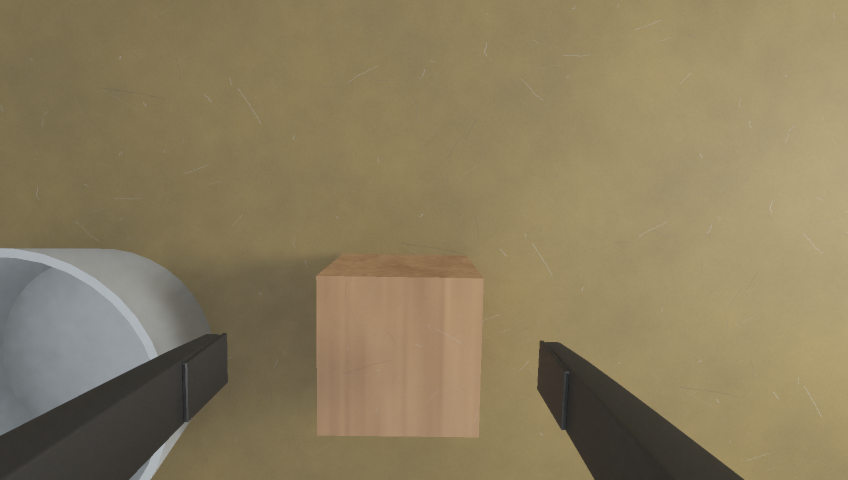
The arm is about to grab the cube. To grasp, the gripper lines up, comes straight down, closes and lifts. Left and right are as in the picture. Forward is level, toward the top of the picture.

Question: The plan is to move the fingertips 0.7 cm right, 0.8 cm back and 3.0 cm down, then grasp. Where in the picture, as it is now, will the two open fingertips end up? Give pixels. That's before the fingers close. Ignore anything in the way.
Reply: (276, 350) and (535, 356)

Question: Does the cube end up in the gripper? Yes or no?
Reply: Yes

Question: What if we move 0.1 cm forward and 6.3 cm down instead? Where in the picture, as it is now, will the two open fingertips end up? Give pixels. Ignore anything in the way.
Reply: (283, 307) and (503, 312)

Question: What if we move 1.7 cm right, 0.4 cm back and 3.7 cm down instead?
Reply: (307, 335) and (557, 341)

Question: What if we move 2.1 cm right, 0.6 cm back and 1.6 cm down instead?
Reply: (306, 357) and (585, 363)

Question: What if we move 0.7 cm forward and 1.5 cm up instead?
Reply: (205, 353) and (551, 361)

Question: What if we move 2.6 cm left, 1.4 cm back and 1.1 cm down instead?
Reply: (168, 384) and (456, 391)

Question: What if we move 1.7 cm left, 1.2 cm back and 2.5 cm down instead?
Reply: (210, 365) and (477, 371)

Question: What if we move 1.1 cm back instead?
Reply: (229, 389) and (537, 395)
